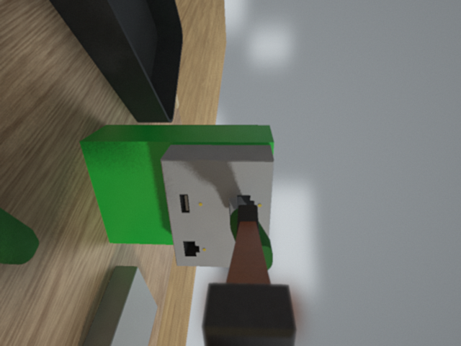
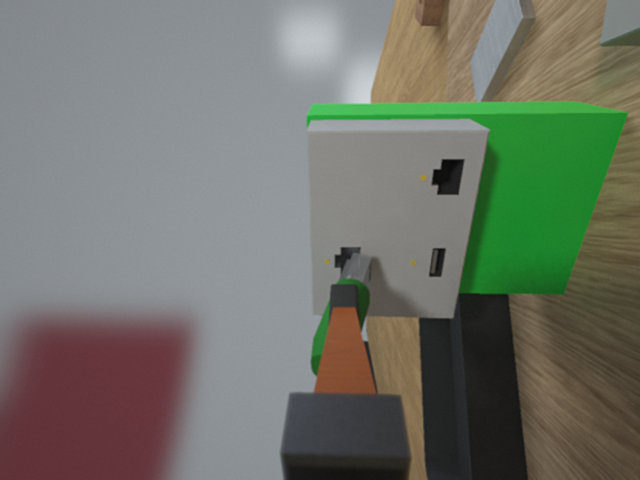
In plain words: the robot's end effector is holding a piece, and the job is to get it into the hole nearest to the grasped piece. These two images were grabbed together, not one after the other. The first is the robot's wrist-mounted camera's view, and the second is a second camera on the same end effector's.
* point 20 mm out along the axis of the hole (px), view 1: [242, 229]
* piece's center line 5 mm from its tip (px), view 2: [359, 275]
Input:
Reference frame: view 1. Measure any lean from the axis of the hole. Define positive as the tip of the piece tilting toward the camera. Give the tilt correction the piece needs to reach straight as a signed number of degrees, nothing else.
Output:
9
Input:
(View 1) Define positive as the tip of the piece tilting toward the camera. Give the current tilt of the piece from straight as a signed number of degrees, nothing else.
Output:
-9
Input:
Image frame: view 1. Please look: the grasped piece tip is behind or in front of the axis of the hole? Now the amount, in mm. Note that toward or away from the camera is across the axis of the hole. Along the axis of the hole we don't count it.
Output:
0 mm
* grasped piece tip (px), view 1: [235, 207]
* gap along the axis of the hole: 3 mm
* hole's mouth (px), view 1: [243, 204]
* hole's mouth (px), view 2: [350, 261]
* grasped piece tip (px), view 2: [362, 266]
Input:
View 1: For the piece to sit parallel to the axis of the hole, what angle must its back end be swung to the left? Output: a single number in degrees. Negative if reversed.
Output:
+14
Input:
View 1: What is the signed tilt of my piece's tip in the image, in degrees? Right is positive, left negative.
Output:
-14°
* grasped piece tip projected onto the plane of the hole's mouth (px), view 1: [235, 204]
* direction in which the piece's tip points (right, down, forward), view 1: [-0.20, -0.31, 0.93]
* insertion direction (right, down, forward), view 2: [0.06, -0.46, 0.89]
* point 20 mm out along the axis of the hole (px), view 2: [351, 293]
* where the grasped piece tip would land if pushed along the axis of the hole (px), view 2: [362, 262]
